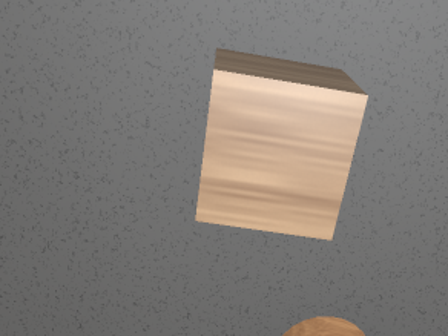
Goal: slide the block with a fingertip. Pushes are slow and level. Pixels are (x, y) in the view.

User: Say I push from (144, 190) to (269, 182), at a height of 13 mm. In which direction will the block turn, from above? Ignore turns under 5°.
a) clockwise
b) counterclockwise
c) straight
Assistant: b

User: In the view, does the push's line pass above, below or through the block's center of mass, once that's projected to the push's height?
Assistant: Below it
